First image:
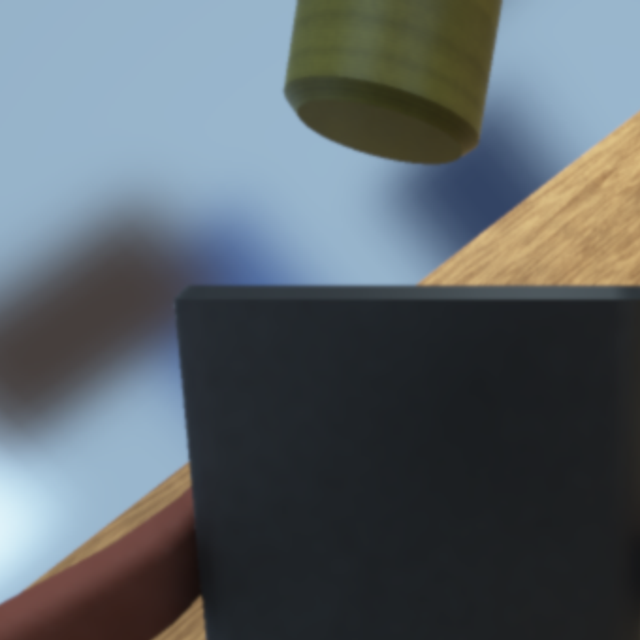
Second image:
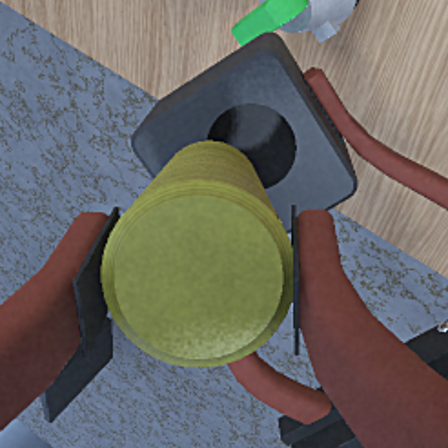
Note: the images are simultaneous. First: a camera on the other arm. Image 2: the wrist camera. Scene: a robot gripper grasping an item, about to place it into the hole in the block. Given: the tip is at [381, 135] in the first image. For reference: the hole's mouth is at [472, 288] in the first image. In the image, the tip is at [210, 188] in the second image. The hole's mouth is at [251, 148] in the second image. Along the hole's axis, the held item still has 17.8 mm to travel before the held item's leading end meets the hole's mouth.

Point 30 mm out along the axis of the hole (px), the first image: [468, 21]
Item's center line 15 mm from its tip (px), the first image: [402, 6]
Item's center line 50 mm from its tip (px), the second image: [206, 223]
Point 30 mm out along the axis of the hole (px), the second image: [246, 184]
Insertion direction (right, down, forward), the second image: [0.00, -0.38, 0.93]
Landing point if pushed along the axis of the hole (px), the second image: [216, 167]
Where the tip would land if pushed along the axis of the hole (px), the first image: [387, 288]
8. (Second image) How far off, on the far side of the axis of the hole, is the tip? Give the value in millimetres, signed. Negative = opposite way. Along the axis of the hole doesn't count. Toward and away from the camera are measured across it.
+7.1
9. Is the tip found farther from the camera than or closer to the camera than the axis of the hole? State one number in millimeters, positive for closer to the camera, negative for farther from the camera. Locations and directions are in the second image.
-7.1
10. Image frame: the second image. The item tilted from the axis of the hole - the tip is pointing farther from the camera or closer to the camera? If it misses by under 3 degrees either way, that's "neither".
Farther
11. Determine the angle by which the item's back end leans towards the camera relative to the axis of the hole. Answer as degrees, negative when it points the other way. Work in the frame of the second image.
+12
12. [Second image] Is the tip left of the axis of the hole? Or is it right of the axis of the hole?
Left
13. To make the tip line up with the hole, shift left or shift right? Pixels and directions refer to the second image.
Right
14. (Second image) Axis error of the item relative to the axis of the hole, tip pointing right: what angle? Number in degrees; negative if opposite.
-2
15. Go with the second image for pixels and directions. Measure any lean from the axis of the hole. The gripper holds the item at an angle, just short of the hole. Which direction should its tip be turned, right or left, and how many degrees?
Right, 2 degrees
